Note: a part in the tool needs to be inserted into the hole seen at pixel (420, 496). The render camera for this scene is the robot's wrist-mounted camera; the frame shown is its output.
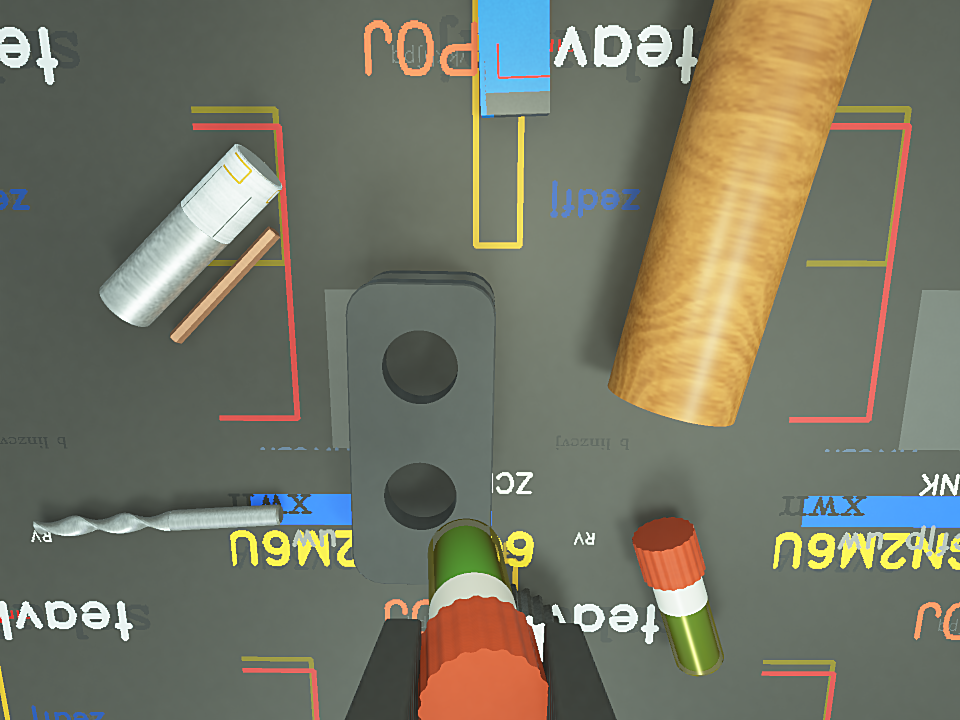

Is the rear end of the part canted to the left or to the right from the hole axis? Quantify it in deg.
right, 5°
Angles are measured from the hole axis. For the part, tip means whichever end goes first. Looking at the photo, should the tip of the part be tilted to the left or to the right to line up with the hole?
To the right.
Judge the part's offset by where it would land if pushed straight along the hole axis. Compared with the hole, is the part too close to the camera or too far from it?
Too close
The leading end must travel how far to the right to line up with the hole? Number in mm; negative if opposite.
-10.6
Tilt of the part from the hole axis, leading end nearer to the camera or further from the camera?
further
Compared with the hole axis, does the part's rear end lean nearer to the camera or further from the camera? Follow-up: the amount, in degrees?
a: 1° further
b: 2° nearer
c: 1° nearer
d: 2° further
b
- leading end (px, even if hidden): (464, 550)
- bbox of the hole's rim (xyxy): [384, 462, 456, 529]
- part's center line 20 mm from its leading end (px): (472, 612)
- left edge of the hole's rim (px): (384, 491)
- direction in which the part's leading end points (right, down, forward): [-0.09, -0.21, 0.97]
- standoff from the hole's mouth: 38.3 mm
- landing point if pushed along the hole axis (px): (469, 469)
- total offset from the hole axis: 13.7 mm
